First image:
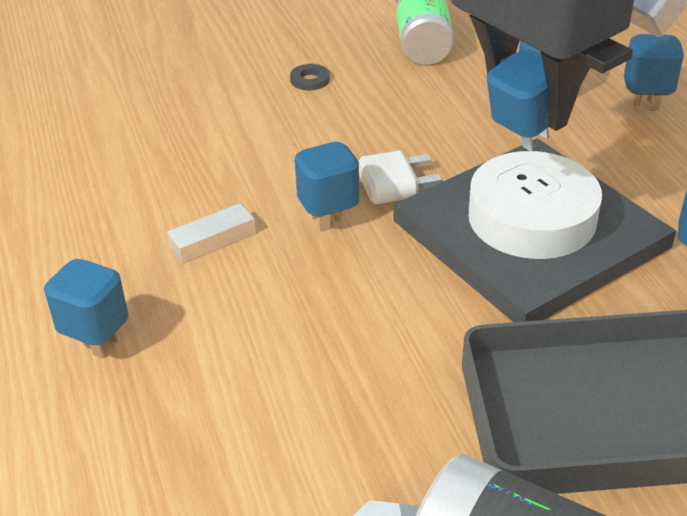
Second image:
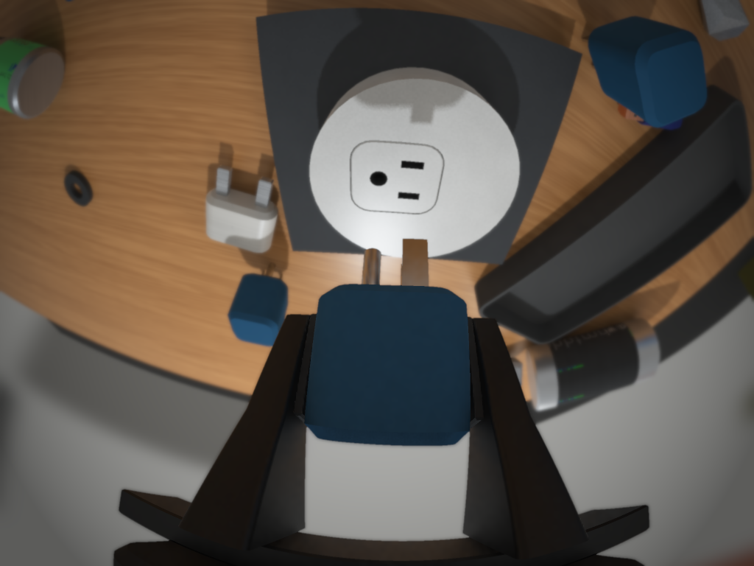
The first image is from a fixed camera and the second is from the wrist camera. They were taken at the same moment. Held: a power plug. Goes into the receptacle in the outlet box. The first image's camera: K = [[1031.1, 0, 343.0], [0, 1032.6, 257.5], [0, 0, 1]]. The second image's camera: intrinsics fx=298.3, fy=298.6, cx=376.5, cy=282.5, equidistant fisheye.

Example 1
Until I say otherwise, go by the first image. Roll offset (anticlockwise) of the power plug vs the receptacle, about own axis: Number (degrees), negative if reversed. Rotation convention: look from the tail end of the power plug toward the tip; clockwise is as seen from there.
+4
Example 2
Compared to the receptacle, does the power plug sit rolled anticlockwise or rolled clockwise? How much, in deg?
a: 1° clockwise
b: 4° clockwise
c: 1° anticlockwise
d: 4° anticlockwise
d
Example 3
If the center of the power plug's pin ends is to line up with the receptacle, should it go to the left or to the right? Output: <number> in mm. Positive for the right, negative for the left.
+3
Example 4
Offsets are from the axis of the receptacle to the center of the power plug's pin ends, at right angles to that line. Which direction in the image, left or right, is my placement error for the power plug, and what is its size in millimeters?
Left, 3 mm
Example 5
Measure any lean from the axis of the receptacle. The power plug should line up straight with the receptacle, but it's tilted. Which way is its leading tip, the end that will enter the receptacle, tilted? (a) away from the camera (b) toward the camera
a
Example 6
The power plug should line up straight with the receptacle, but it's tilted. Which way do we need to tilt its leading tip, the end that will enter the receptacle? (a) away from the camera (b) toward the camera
b
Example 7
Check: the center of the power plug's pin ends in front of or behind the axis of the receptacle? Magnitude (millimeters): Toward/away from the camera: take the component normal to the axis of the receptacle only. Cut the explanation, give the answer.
In front, 3 mm
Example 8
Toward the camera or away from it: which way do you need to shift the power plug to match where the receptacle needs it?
Away
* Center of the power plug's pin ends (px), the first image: (529, 138)
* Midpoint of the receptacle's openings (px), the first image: (528, 182)
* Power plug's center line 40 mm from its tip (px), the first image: (523, 83)
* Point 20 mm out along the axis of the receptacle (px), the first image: (532, 153)
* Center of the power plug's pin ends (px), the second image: (394, 252)
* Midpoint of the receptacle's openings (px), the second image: (395, 179)
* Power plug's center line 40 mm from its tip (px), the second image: (388, 405)
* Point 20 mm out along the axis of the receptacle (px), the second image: (395, 215)
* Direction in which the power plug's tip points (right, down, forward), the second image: [0.05, -0.90, 0.44]
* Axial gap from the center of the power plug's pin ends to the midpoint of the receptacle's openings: 32 mm
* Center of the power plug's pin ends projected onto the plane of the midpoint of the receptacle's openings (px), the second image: (394, 188)
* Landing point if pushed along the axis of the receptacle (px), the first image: (523, 184)
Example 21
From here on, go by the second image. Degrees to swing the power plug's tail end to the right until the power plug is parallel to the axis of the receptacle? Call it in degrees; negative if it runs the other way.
+1
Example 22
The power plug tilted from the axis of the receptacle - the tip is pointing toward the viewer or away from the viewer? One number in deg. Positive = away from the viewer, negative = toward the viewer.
-13
